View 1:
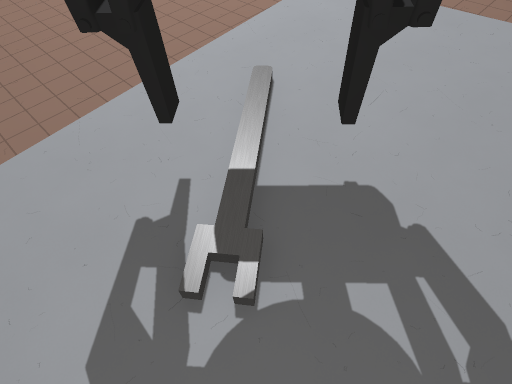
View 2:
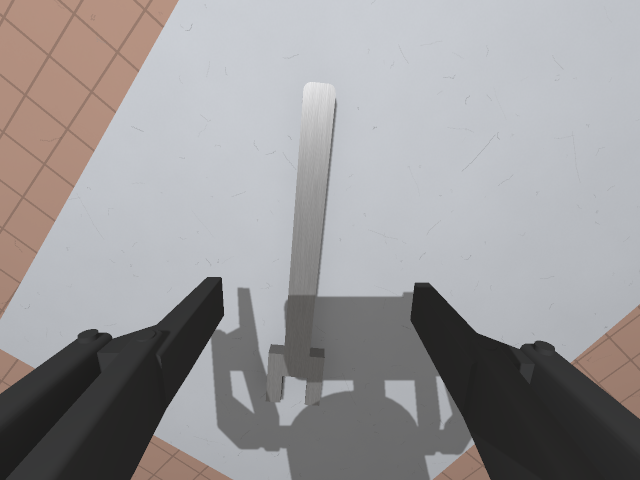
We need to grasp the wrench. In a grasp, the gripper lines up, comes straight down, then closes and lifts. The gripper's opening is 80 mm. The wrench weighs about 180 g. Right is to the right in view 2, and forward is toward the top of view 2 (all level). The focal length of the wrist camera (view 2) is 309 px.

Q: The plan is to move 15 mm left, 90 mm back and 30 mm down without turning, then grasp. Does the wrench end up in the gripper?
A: No
